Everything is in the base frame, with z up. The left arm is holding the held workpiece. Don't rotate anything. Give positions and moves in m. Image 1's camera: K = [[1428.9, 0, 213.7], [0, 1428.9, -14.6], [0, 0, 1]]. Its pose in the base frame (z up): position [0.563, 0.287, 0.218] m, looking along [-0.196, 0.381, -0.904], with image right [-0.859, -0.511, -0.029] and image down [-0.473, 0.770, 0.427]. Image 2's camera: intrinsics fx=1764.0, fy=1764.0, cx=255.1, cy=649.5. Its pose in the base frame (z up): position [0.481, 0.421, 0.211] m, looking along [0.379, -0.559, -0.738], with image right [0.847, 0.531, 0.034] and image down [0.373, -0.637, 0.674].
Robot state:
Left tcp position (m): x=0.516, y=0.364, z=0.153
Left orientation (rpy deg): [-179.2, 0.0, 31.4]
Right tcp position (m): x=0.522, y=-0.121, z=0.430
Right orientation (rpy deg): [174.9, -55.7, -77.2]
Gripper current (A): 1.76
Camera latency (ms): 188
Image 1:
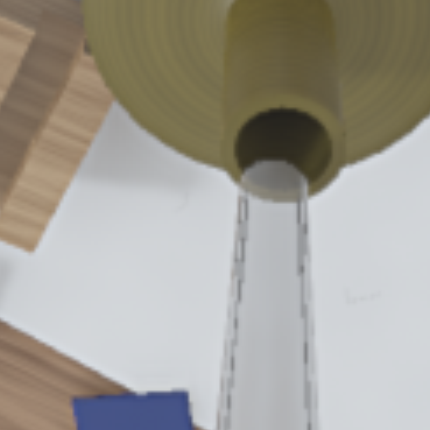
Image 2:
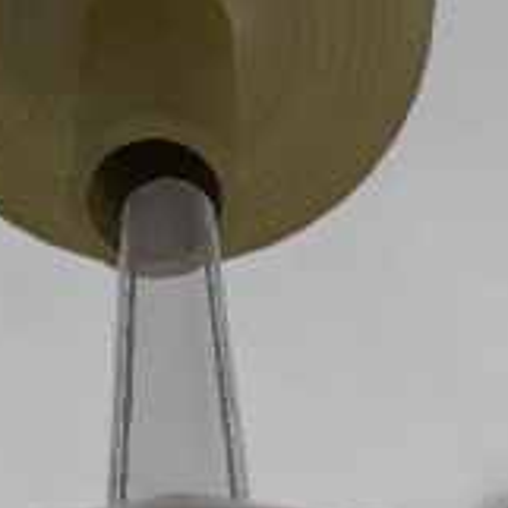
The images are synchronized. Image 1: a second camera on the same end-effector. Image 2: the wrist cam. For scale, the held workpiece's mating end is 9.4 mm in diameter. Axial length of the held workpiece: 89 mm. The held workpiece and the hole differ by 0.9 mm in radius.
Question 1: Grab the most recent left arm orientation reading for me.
[-179.2, 0.0, 31.4]
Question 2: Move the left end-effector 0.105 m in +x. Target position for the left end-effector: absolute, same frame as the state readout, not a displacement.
x=0.621, y=0.364, z=0.153
